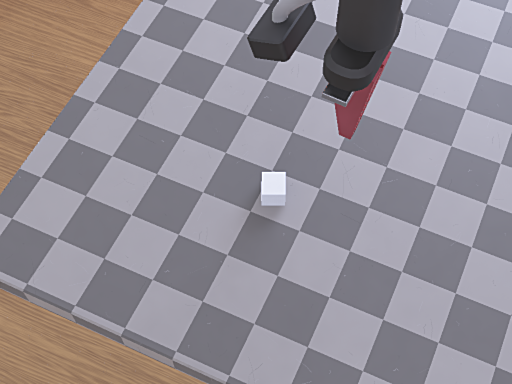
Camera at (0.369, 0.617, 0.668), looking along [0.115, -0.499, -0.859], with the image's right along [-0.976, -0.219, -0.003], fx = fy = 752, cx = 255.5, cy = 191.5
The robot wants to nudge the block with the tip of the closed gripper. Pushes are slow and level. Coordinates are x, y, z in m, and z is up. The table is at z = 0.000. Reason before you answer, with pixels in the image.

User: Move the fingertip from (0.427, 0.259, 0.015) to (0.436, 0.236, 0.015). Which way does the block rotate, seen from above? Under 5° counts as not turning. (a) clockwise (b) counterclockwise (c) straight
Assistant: Center of mass: (273, 188)
Path: (279, 215) to (275, 194)
The line of the push goes through the center of mass.
That leaves almost no lever to turn it.
Answer: c
